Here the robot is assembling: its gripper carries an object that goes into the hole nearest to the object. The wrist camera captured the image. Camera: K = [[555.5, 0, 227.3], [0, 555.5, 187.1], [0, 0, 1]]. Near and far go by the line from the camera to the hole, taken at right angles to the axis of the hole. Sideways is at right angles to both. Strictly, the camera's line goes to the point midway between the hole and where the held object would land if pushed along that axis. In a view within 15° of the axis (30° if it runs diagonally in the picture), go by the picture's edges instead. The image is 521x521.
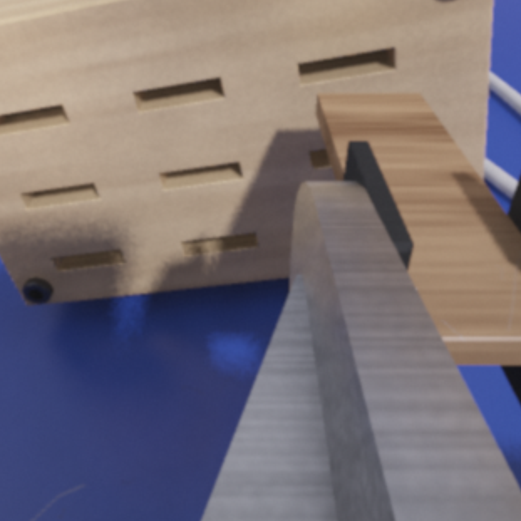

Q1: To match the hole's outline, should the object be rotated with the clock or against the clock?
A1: against

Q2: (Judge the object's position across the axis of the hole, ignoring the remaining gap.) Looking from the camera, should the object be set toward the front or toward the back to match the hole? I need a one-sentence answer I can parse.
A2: It should be set toward the front.

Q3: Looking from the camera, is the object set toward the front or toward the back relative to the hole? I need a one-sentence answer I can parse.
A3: It is set toward the back.

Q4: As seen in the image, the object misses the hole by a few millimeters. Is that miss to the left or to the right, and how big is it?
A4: To the right, 1.2 mm

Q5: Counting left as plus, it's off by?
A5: -1.2 mm

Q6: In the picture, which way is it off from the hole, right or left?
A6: right

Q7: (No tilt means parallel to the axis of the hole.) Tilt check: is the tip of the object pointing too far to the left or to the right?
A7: left

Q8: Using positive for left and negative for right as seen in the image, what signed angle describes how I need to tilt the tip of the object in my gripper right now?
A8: -3°
